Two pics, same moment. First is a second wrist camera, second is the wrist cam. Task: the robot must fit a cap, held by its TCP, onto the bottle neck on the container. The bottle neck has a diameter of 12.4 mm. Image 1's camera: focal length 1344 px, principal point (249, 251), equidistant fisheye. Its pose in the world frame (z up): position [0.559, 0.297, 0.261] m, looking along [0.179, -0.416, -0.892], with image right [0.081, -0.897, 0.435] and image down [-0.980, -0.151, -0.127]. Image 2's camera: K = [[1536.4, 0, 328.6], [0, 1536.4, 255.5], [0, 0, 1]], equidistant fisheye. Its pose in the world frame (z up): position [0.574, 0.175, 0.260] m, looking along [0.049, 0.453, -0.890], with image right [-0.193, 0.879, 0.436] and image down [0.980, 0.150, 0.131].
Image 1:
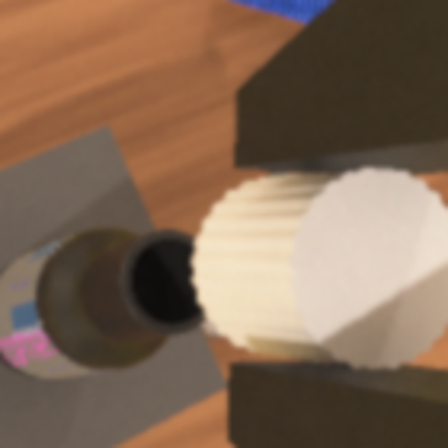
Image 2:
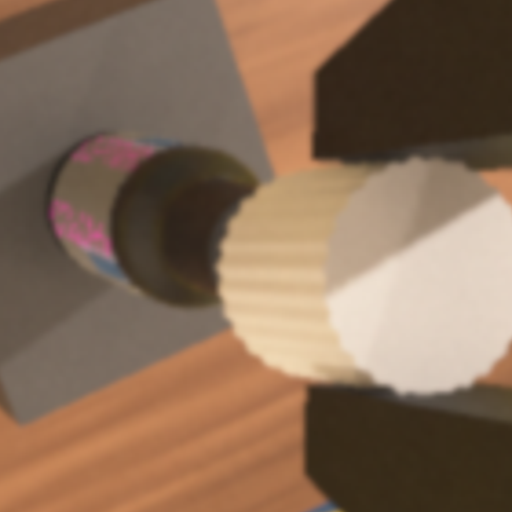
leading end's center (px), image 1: (274, 265)
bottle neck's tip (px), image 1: (171, 281)
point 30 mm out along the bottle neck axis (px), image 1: (292, 247)
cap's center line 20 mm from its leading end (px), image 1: (375, 268)
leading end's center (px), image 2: (314, 273)
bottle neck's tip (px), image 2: (267, 251)
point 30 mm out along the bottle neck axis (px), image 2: (409, 296)
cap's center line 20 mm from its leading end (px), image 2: (424, 276)
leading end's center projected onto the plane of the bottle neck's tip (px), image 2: (233, 246)
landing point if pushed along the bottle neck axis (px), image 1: (201, 284)
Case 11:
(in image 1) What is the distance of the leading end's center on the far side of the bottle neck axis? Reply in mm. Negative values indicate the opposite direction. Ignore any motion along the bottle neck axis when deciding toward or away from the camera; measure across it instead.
3.5
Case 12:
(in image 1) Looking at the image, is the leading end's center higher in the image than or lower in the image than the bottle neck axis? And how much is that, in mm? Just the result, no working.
lower, 1.3 mm
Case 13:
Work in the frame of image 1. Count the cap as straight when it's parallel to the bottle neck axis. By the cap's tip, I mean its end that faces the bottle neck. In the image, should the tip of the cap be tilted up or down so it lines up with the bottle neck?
down
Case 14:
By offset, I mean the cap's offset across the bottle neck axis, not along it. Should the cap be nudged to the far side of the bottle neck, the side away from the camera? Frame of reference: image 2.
Yes
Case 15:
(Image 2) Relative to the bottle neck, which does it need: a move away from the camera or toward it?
away
